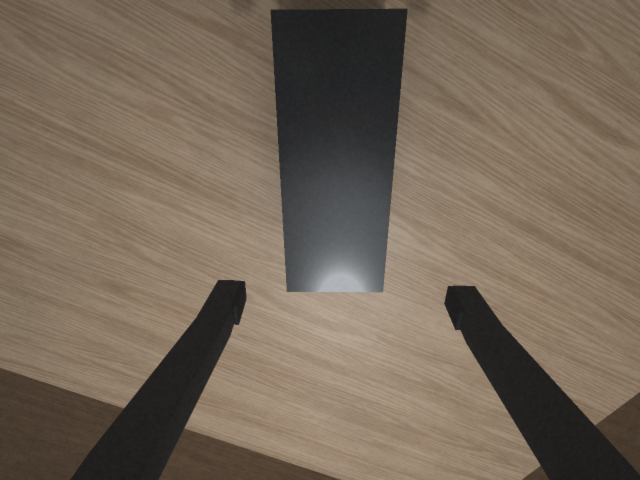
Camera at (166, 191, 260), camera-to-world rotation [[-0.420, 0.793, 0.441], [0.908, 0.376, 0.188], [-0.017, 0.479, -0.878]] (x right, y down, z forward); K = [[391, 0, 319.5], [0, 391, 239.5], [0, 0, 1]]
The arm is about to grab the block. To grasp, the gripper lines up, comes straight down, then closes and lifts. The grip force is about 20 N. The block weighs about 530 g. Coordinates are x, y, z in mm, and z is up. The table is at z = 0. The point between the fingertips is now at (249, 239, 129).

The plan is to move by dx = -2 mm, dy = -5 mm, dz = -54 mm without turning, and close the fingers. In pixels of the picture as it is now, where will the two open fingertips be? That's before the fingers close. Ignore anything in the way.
(257, 222) and (412, 226)

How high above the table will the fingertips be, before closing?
75 mm

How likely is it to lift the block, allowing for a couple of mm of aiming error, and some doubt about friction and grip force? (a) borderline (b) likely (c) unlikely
c
